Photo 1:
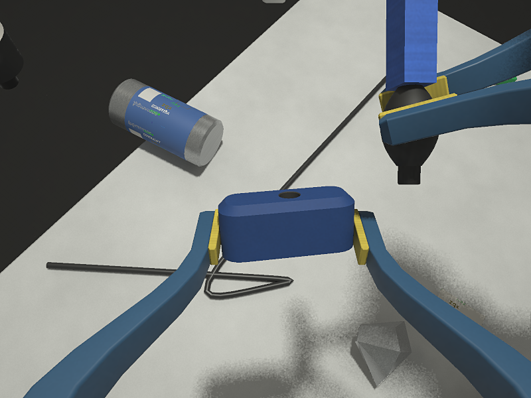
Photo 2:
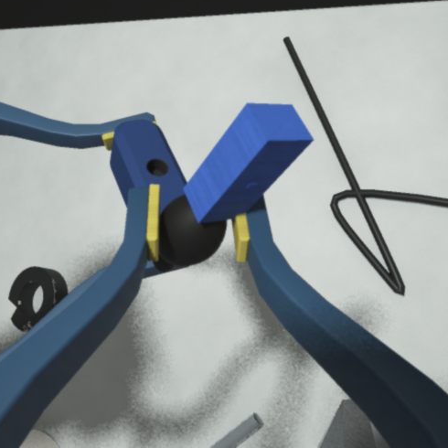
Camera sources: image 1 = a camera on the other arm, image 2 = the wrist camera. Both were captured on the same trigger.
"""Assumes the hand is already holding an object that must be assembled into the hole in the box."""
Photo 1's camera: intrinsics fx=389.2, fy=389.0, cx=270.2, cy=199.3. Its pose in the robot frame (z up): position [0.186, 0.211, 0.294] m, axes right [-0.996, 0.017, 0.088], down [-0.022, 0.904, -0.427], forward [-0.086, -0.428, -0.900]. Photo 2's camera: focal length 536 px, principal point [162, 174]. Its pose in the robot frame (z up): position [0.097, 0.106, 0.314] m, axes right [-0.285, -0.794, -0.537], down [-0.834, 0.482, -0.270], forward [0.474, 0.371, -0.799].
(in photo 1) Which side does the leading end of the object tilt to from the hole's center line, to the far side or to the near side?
near side
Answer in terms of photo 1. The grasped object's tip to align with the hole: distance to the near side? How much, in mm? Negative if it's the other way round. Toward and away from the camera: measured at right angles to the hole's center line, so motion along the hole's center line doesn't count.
-1
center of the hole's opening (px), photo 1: [289, 194]
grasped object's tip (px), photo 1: [408, 184]
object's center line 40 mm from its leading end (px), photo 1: [410, 28]
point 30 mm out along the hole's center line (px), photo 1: [286, 86]
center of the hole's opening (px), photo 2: [157, 167]
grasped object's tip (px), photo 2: [162, 262]
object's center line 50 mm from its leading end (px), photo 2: [277, 125]
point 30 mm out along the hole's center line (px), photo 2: [177, 89]
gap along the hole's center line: 4 mm
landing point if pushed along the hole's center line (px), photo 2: [160, 269]
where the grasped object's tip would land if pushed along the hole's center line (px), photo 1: [407, 198]
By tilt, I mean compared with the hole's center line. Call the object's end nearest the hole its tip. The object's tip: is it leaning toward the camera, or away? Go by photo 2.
toward
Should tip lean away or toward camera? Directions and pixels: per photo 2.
away
